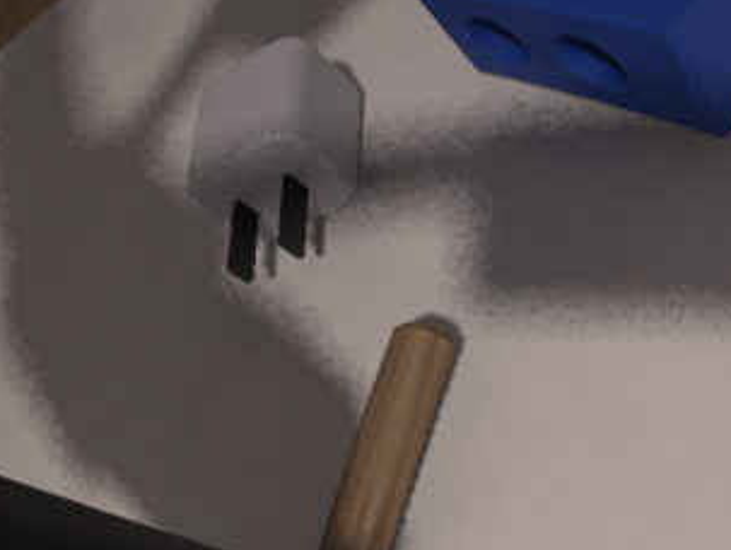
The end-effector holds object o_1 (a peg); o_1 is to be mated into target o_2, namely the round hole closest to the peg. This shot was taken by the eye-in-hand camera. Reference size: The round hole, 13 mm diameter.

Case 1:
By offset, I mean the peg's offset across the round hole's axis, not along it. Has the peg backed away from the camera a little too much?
Yes
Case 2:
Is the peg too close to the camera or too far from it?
Too far
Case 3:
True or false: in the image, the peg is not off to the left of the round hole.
True
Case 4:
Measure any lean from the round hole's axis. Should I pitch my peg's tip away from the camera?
No.
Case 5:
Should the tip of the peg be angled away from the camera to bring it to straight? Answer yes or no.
no
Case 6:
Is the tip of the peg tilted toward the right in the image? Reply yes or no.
no
